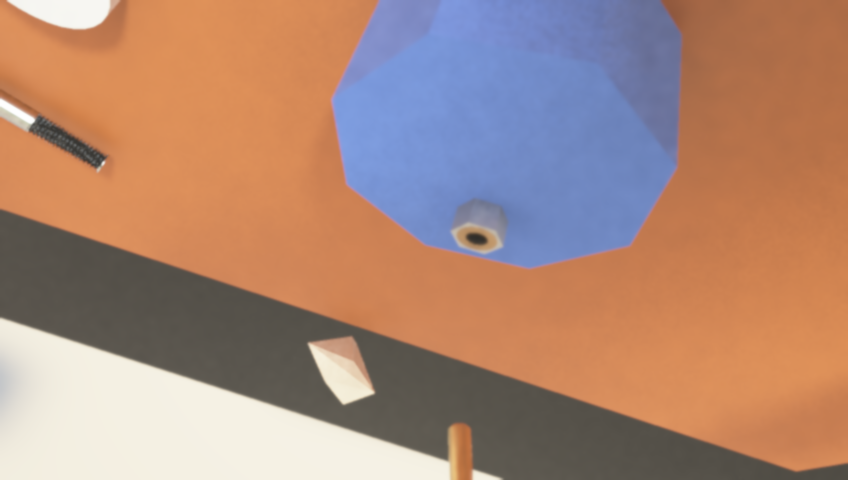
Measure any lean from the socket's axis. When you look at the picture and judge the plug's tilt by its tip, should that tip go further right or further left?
The tip should go further right.
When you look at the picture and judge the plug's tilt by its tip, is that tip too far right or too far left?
The tip is too far left.
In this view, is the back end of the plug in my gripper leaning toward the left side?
No
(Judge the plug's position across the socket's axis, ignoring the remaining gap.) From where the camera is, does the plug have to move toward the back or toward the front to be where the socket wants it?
front
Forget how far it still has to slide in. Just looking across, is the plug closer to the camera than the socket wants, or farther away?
farther away
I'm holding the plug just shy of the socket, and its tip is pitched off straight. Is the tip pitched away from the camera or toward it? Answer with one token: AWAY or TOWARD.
AWAY
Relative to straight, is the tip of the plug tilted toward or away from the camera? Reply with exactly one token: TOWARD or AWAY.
AWAY
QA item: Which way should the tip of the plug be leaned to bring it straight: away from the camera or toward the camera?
The tip should be leaned 11° toward the camera.
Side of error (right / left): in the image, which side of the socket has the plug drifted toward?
Right
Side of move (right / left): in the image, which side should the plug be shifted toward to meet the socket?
Left
